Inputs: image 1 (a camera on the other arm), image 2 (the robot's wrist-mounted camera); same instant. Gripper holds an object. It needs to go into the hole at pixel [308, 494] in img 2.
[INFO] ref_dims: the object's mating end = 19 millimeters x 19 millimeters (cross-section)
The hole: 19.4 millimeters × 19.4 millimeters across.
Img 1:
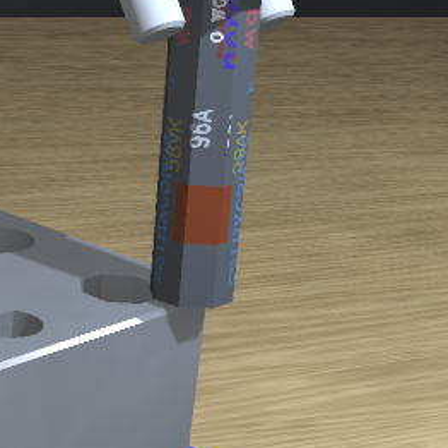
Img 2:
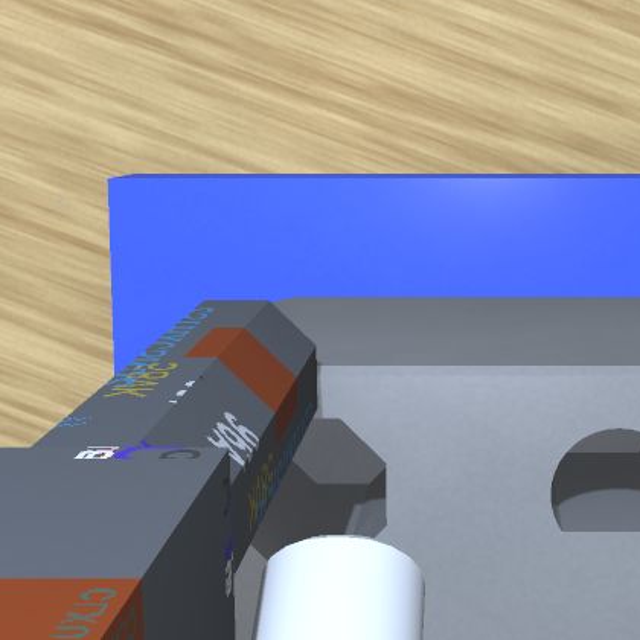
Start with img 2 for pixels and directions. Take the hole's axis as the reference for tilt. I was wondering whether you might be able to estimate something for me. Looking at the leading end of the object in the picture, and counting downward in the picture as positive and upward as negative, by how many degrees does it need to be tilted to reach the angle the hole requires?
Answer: +2°
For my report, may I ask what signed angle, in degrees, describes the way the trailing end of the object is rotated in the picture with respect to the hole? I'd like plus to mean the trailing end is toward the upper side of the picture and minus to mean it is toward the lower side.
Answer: -2°
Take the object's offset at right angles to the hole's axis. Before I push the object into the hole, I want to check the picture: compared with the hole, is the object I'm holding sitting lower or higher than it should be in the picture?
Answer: higher
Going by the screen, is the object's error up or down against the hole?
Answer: The error is up on the screen.
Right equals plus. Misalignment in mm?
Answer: -8.0 mm
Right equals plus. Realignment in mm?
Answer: 8.0 mm
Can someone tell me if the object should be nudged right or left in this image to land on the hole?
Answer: It should be nudged right.
